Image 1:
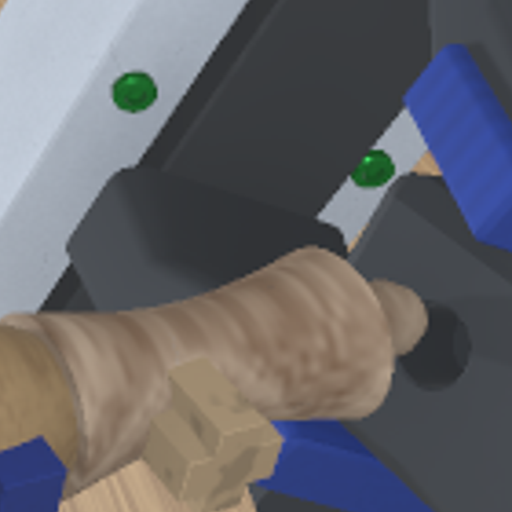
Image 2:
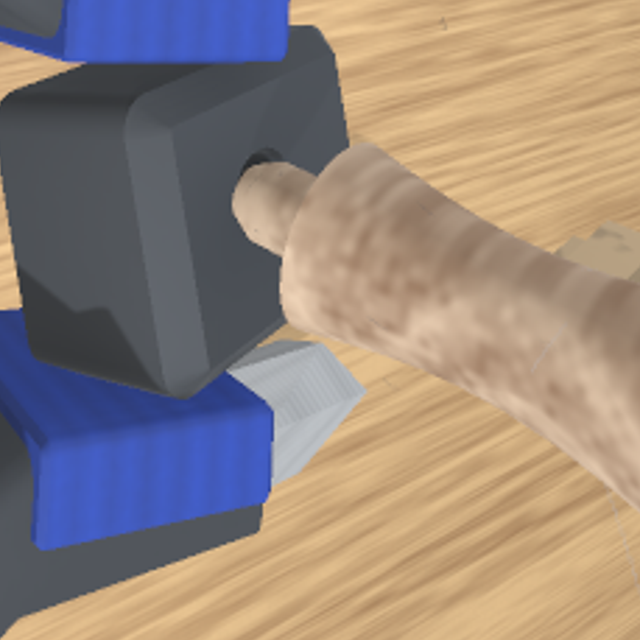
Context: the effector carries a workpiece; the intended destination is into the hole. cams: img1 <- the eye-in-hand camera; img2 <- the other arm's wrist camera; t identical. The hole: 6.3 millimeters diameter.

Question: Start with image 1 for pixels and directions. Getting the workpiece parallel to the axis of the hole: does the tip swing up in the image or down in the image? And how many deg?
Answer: down, 12°
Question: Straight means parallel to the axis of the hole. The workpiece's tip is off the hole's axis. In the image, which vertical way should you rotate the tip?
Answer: Down
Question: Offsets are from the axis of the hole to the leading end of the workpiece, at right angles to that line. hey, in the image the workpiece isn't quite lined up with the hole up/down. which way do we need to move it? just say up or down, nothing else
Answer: down
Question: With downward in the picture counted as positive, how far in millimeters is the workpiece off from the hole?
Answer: -2.4 mm
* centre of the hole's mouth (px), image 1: (429, 345)
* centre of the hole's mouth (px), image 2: (265, 195)
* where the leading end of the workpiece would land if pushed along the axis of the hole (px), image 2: (242, 191)
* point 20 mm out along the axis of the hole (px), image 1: (253, 342)
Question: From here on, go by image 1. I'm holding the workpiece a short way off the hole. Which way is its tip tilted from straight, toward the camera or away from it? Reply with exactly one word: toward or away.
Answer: toward
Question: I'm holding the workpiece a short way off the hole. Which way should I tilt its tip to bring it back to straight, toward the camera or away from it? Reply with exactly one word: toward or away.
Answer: away
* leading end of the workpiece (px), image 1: (407, 312)
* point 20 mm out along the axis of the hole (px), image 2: (519, 220)
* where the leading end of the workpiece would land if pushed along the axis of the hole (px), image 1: (413, 313)
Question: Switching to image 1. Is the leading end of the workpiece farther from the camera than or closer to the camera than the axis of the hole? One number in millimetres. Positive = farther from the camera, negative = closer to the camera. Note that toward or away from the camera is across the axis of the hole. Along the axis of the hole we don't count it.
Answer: 1.3
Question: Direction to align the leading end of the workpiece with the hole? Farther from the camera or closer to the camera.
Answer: closer
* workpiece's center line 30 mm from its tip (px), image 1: (74, 395)
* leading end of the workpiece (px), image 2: (250, 191)
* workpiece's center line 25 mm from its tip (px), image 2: (585, 359)
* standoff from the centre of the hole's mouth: 0.8 mm
